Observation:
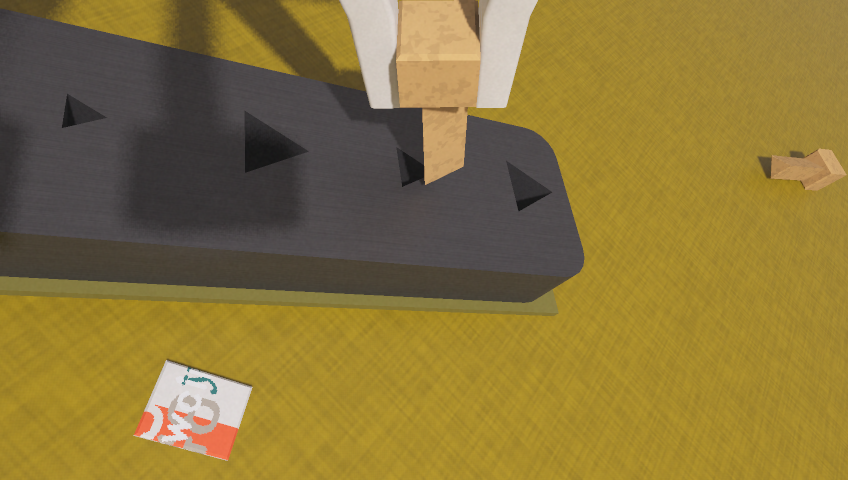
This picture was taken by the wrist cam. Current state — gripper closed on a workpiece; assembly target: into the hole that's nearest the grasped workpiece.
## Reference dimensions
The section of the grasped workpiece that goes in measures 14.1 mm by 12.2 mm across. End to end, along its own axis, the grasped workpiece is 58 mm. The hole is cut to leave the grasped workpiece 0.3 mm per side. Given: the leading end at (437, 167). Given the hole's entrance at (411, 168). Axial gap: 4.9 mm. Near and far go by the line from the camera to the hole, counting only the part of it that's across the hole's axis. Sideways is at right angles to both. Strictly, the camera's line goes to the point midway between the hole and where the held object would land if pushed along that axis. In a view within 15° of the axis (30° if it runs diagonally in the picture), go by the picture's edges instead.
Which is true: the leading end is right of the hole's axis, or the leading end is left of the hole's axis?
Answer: right

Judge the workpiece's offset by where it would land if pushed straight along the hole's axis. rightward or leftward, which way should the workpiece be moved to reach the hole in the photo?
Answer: leftward

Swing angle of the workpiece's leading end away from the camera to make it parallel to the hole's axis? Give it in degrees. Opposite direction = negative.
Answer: -19

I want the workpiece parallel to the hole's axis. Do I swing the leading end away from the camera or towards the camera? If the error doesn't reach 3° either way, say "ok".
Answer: towards

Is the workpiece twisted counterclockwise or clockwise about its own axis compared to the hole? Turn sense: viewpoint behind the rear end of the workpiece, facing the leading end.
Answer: clockwise

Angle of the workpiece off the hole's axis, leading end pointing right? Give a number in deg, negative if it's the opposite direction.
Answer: 22

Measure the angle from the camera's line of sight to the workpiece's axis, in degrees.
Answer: 34°

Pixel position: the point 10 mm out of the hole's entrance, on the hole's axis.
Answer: (425, 151)

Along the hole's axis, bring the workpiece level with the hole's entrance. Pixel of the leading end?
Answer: (430, 175)

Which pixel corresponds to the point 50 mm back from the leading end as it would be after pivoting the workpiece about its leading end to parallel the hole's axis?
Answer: (531, 59)
